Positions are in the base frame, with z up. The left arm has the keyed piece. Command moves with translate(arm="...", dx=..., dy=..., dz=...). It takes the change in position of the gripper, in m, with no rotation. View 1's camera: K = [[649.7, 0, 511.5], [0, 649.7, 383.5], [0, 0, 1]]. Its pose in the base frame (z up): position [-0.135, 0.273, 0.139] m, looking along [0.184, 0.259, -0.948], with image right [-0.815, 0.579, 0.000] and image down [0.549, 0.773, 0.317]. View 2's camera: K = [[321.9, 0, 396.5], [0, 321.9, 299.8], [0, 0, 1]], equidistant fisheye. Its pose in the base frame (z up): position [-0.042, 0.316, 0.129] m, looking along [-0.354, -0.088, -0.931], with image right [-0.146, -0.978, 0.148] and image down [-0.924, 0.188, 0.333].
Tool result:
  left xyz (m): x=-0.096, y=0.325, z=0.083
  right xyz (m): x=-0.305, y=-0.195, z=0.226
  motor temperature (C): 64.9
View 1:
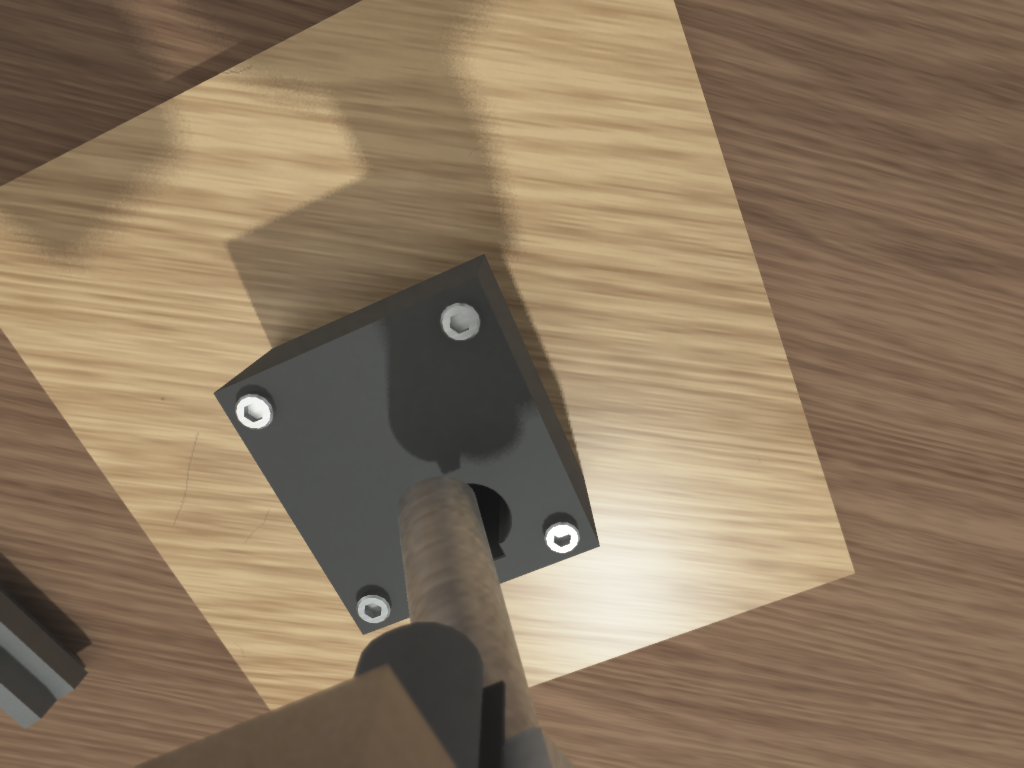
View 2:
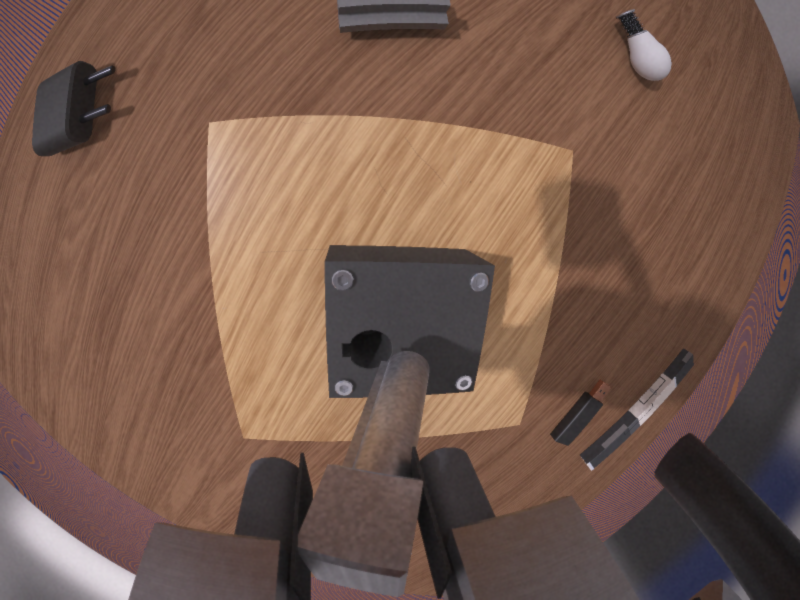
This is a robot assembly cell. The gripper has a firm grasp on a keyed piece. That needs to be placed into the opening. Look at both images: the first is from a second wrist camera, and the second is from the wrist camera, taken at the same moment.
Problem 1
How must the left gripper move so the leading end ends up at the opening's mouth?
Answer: translate(arm="left", dx=0.002, dy=0.010, dz=-0.013)

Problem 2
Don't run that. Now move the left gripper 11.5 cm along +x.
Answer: translate(arm="left", dx=0.115, dy=0.000, dz=0.000)
